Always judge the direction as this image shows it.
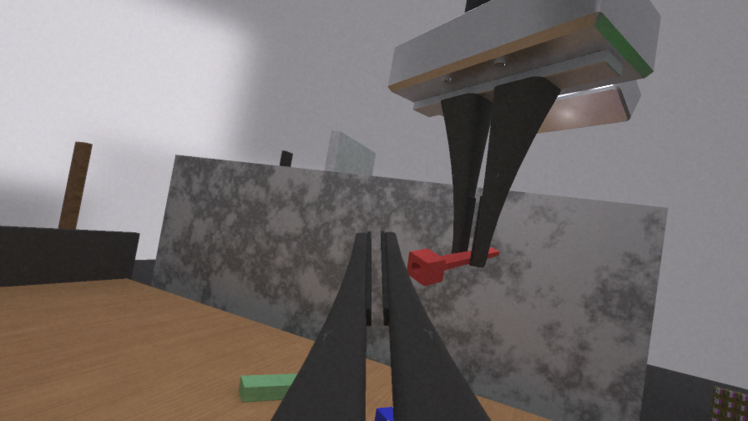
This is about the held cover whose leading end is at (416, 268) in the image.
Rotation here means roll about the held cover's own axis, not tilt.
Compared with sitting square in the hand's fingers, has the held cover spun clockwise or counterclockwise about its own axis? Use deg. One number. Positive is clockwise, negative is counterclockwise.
15
